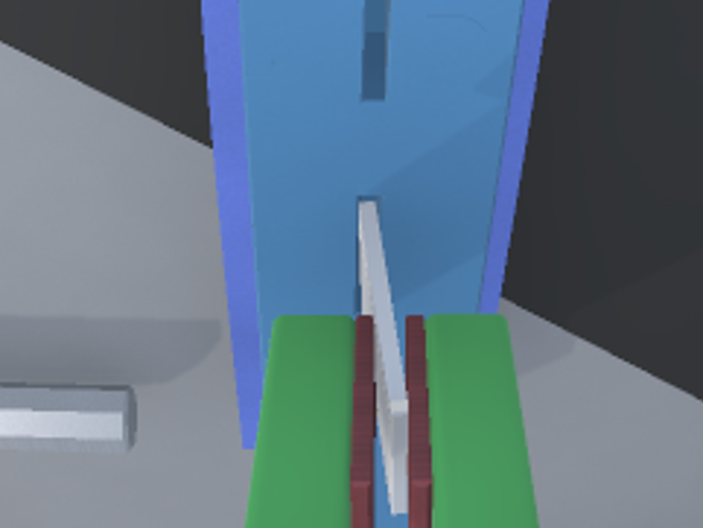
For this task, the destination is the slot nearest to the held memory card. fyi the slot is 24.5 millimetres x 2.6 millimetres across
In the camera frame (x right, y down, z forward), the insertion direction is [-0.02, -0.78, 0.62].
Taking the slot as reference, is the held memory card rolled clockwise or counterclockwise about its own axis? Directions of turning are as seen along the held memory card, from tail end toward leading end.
Counterclockwise

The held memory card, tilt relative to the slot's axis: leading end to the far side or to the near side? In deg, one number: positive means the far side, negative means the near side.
-1

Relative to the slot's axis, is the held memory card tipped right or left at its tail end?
Right

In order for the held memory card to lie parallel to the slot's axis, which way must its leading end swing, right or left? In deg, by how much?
Right, 7 degrees

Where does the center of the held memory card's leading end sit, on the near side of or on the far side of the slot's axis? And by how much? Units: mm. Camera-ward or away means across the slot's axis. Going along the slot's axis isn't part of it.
0 mm

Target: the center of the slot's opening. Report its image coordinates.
(367, 259)

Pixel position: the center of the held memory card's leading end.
(367, 260)

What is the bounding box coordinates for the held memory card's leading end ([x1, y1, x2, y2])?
[358, 199, 376, 315]

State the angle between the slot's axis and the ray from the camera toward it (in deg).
50 degrees

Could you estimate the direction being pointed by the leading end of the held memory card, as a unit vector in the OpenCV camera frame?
[-0.14, -0.78, 0.61]

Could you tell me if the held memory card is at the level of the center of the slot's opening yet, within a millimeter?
Yes

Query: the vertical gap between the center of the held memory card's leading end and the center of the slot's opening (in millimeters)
0 mm

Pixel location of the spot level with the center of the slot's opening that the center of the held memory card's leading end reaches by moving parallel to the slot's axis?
(367, 258)

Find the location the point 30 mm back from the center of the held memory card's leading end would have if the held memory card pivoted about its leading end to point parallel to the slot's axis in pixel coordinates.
(366, 453)

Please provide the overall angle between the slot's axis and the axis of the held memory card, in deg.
7 degrees

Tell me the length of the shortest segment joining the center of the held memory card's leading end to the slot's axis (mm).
0 mm
